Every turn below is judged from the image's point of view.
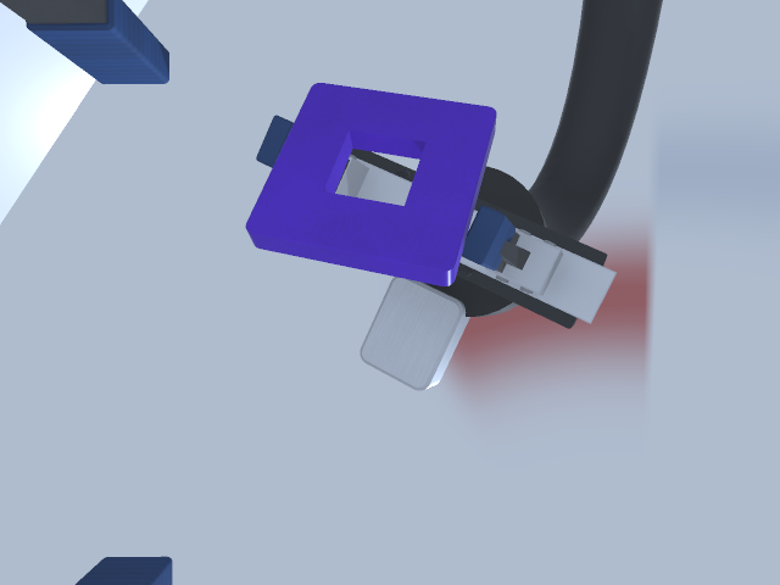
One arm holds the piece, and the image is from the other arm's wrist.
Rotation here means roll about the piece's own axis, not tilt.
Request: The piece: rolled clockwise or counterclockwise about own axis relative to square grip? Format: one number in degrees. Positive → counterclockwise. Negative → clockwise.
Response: 15

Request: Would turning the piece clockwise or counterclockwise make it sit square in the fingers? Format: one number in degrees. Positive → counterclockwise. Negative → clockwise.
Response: -15
